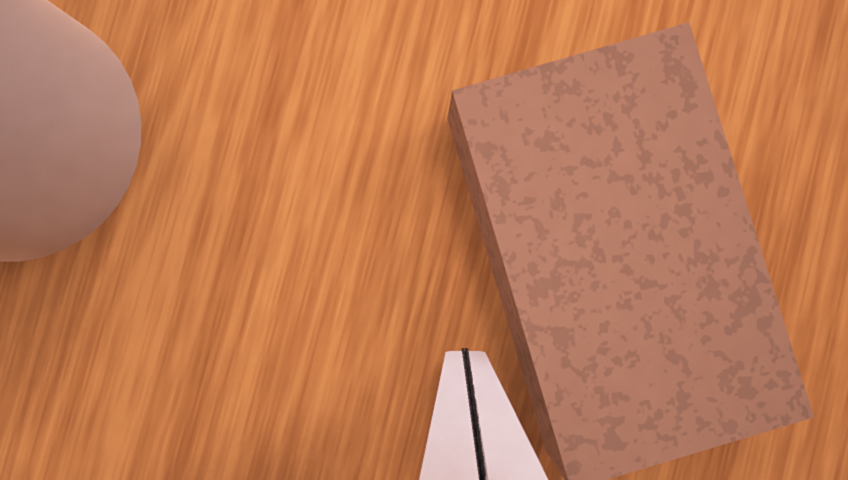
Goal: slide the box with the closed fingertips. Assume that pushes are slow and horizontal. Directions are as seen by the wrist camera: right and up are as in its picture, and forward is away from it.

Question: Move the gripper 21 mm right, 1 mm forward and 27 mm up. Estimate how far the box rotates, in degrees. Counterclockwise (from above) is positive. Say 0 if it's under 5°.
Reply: -10

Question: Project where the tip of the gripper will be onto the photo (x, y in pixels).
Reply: (549, 251)

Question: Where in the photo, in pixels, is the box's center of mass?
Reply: (612, 252)

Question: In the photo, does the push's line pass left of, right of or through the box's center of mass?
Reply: Left of it
